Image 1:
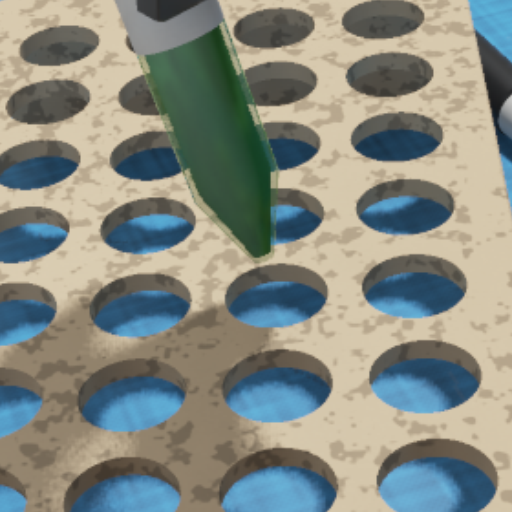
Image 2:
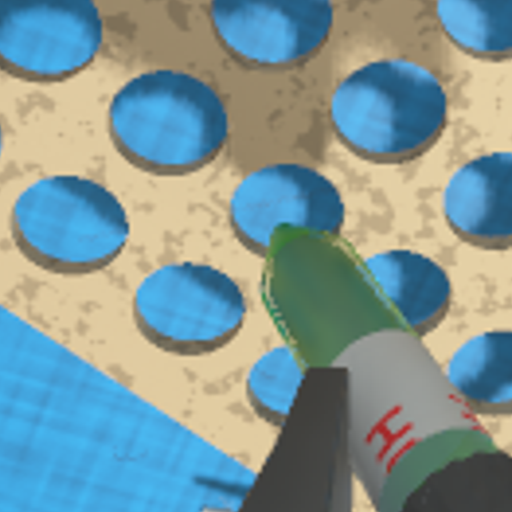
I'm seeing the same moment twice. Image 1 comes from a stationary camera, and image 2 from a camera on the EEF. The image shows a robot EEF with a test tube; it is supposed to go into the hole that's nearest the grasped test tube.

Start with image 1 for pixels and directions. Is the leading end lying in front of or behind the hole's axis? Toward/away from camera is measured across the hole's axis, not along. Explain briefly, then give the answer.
Image 1: leading end at [263, 258], hole at [276, 294]
Image 2: leading end at [282, 233], hole at [286, 214]
Let g be the gap along the axis, d the offset away from image 1's camera, and s the offset to the right in image 1
s ≈ -1.3 mm
In image 1 it looks 5.2 mm out along the axis: 0.8 g + 0.6 d = 5.2
In image 2 it looks -0.3 mm across the axis (right is positive): 0.84 d - 0.55 s = -0.3
Solving: g = 7.4 mm, d = -1.2 mm
Answer: in front
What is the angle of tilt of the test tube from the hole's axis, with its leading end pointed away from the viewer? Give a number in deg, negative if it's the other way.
-15
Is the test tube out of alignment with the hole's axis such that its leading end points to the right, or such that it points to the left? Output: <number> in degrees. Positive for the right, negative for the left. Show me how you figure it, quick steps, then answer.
Leading end at [263, 258]
30 mm back along its center line: [186, 52]
If it were straight, that would be at [244, 61]
The difference has a component of 57.9 px to the left
At about 7.82 px/mm, that's 57.9 / 7.82 = 7.4 mm
Its tail end leans asin(7.4 / 30) = 14° that way, so its leading end points to the right
Answer: 14
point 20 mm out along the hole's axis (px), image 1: [265, 175]
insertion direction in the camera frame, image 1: [0.09, 0.69, 0.72]
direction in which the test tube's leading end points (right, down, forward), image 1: [0.34, 0.80, 0.50]
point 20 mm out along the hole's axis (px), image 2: [278, 305]
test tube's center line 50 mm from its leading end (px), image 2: [447, 495]
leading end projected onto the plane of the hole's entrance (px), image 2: [285, 202]
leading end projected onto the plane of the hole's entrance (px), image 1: [267, 301]
